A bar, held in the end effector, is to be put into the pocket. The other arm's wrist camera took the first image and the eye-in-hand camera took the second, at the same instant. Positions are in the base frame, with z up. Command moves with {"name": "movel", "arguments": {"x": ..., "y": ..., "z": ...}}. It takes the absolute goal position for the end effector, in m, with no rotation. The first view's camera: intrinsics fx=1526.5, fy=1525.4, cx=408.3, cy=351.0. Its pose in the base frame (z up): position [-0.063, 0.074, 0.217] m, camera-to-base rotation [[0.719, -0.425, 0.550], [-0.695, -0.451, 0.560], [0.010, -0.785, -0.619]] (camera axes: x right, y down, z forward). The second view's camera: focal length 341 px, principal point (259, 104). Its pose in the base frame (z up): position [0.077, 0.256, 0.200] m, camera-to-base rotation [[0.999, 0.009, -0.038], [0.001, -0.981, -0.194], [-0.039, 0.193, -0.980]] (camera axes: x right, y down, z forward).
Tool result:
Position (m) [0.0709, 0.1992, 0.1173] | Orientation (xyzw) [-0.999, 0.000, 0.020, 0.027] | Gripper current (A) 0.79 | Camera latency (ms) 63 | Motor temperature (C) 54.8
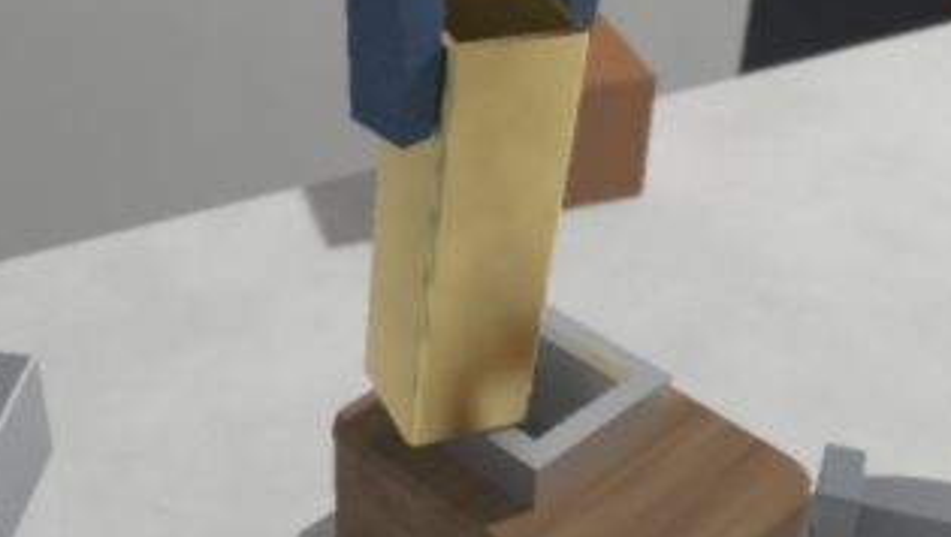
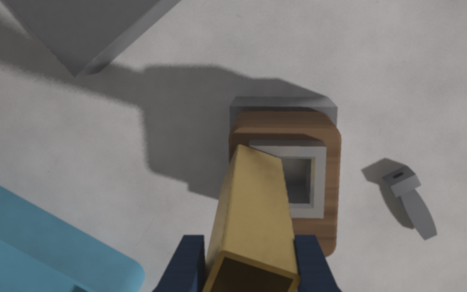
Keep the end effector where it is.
{"name": "movel", "arguments": {"x": 0.0709, "y": 0.1992, "z": 0.1173}}
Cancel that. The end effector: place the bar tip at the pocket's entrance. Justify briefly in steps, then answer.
Now at [0.0709, 0.1992, 0.1173]
Move by [0.0146, -0.0049, -0.0015]
x: 0.0709 + 0.0146 = 0.0855
y: 0.1992 - 0.0049 = 0.1943
z: 0.1173 - 0.0015 = 0.1158
Answer: {"name": "movel", "arguments": {"x": 0.0855, "y": 0.1943, "z": 0.1158}}
